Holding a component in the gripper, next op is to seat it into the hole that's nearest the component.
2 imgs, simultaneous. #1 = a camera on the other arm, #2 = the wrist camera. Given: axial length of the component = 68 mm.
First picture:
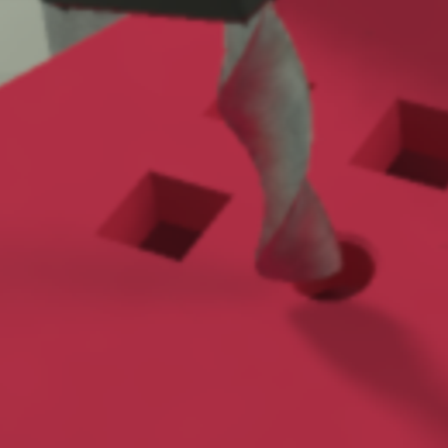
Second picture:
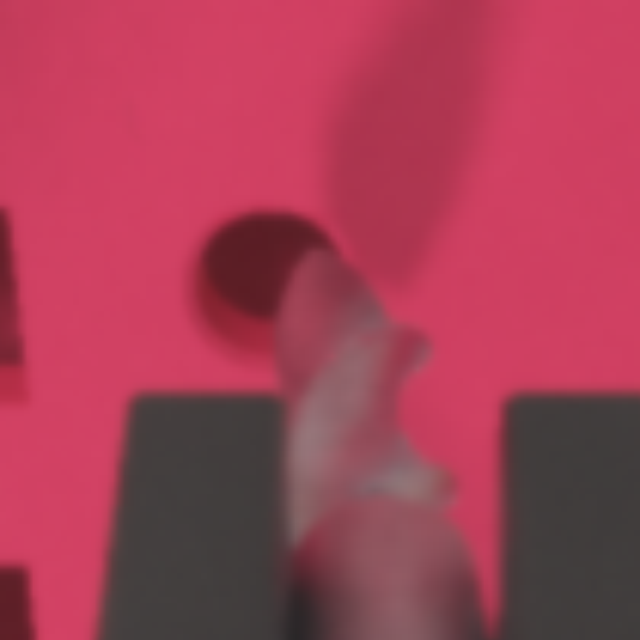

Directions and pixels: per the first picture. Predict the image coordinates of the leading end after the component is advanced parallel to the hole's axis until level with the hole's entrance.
(303, 292)
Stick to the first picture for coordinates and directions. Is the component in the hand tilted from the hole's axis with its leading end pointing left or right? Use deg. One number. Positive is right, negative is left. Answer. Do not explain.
+2
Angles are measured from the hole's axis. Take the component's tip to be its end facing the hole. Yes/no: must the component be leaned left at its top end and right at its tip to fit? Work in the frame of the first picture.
no
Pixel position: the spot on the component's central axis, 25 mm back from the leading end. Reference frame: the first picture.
(256, 69)
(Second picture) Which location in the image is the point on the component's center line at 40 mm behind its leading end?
(383, 601)
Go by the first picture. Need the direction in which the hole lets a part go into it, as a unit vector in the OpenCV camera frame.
[0.09, 0.73, 0.68]
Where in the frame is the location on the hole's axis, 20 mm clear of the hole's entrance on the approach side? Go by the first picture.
(308, 108)
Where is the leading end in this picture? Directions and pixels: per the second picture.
(348, 313)
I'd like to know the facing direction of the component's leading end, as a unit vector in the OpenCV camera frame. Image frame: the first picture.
[0.12, 0.69, 0.71]
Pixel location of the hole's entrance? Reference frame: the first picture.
(331, 266)
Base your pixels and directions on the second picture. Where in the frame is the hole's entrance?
(270, 286)
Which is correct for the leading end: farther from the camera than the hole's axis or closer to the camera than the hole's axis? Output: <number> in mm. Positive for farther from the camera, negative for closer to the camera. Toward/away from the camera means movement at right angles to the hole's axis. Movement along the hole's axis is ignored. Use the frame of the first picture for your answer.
-3.0
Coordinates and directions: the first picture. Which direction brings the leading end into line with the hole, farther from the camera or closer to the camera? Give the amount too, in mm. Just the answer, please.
farther, 3.0 mm
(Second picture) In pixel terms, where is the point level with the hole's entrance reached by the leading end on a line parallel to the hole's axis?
(349, 294)
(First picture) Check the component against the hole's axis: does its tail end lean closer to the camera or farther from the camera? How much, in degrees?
closer, 2 deg
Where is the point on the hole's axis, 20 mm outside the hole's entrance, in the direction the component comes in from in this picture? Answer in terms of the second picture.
(254, 406)
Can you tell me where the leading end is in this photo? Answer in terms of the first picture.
(299, 267)
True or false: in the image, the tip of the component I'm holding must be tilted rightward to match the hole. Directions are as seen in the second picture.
True
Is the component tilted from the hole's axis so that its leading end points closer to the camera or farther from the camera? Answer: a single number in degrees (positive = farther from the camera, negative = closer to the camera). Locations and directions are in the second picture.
0
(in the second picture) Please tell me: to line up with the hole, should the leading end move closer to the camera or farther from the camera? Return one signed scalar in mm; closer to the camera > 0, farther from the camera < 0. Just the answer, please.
+0.1
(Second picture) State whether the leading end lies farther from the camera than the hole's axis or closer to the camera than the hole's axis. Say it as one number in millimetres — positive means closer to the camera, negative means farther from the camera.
-0.1
